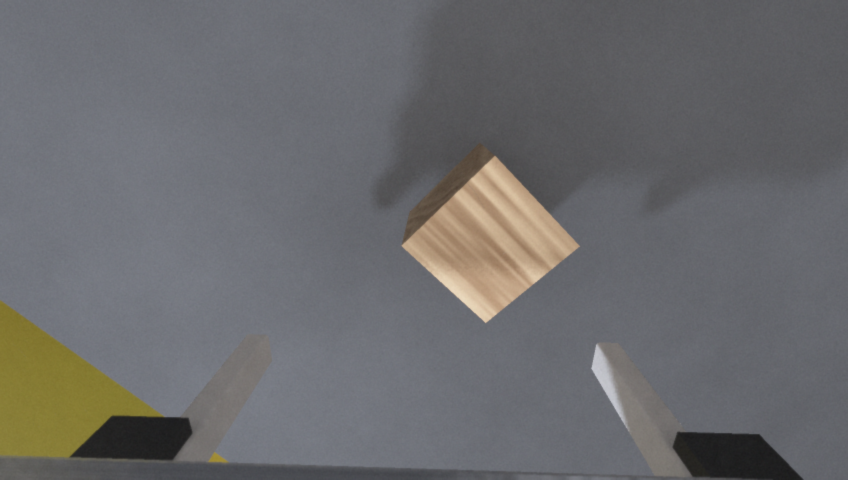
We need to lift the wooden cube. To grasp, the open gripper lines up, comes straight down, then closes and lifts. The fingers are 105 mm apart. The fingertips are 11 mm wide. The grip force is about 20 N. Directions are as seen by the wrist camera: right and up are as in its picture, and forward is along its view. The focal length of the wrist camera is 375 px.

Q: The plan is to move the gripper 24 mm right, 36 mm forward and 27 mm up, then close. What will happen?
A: It slips out as the fingers close.

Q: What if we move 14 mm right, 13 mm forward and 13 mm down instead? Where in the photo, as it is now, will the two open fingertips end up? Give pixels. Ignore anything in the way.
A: (323, 372) and (616, 380)

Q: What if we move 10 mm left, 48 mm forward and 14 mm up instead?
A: (291, 287) and (523, 292)
